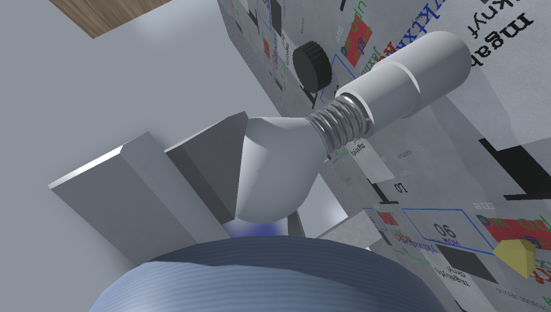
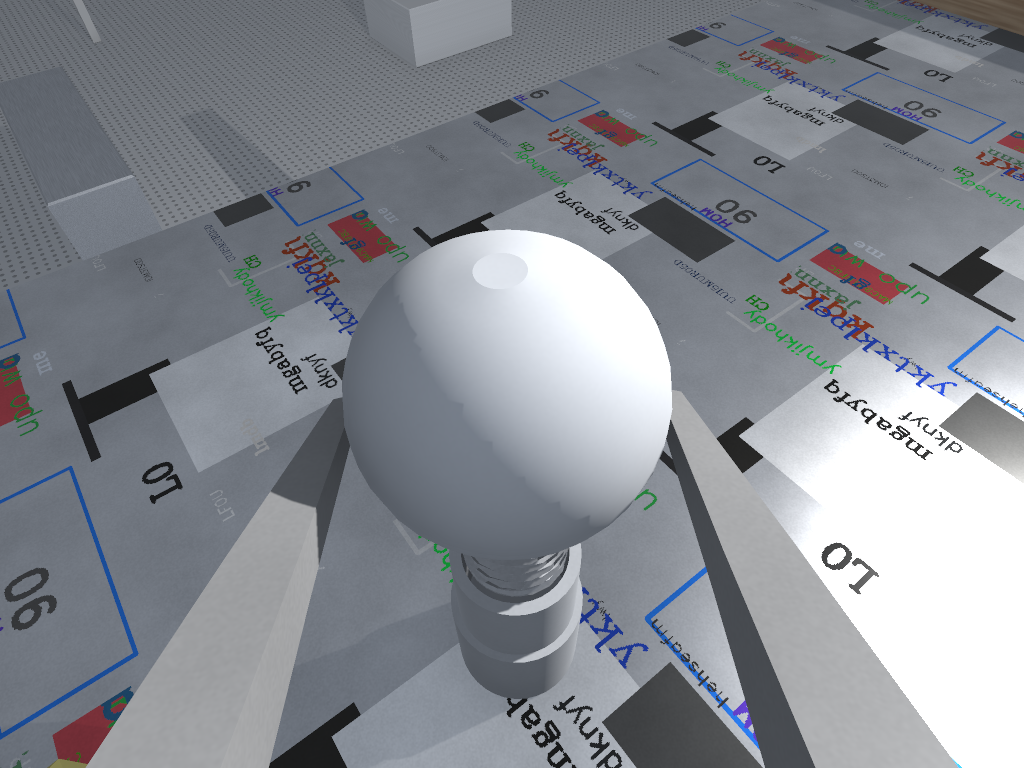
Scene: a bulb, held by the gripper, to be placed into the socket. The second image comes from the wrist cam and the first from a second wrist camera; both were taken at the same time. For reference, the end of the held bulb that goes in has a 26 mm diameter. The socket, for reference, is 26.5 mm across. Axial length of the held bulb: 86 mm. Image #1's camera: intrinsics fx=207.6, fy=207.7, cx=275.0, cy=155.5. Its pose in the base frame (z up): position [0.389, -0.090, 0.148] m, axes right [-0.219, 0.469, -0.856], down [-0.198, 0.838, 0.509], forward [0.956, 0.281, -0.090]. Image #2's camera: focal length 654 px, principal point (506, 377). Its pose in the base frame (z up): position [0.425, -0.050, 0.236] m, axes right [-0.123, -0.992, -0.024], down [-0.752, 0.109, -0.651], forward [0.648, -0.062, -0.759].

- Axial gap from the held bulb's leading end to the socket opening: 1.2 mm
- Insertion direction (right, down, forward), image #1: [0.86, -0.51, 0.09]

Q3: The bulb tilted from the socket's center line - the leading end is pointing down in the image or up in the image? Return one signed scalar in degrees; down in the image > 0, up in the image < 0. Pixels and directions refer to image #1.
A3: -1
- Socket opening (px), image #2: (515, 549)
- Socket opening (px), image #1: (352, 113)
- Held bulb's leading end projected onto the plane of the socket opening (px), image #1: (352, 113)
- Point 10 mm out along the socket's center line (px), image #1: (338, 122)
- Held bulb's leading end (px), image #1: (351, 114)

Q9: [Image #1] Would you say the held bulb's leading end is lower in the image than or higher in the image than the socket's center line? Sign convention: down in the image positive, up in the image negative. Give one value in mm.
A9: -0.1
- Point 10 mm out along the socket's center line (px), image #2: (514, 530)
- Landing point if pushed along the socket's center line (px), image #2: (515, 549)
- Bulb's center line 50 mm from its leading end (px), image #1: (275, 160)
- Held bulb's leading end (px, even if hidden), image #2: (515, 547)
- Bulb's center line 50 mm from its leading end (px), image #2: (508, 424)
